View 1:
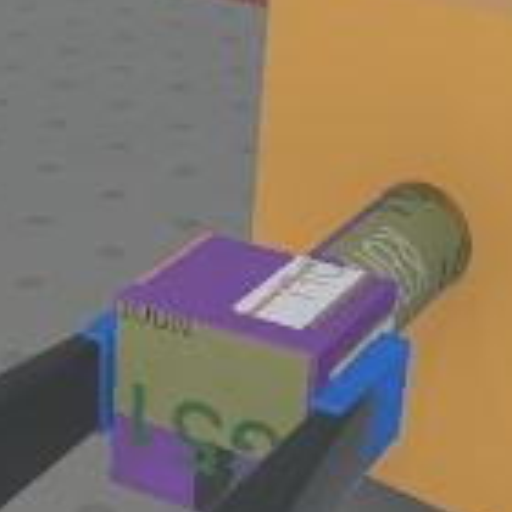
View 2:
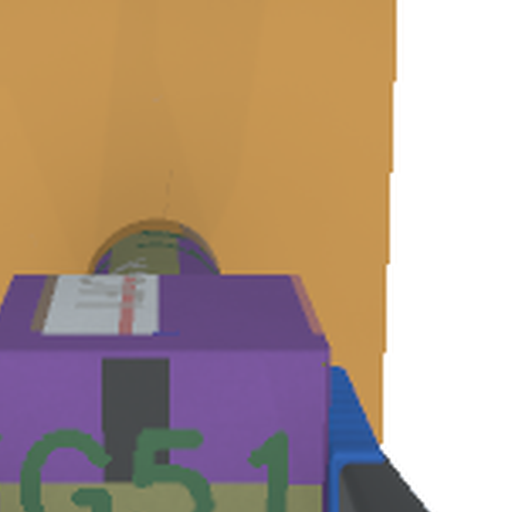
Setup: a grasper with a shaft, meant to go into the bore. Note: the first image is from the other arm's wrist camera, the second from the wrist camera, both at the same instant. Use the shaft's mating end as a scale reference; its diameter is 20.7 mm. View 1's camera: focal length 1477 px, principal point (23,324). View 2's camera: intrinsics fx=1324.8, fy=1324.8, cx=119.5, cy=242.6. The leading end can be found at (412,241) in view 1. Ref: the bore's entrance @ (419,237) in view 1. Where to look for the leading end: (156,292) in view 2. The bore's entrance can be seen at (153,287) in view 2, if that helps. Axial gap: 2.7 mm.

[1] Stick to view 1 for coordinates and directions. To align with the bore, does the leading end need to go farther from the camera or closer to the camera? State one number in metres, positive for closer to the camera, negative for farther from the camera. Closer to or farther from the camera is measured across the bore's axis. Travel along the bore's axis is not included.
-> 0.000
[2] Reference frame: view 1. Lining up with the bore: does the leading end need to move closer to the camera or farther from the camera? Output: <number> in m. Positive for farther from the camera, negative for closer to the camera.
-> 0.000
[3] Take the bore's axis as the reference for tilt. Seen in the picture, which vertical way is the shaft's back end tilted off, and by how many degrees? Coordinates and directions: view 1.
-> Down, 7°
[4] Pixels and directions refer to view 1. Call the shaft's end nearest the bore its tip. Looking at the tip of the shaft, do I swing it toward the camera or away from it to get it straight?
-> Toward
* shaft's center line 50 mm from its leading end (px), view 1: (297,342)
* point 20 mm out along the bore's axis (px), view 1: (357,268)
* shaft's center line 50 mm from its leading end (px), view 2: (156,402)
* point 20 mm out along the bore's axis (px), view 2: (181,322)
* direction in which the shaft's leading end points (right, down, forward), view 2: [0.03, -0.23, 0.97]
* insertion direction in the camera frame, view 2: [-0.18, -0.22, 0.96]
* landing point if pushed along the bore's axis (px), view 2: (152,288)
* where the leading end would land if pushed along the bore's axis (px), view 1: (420,237)
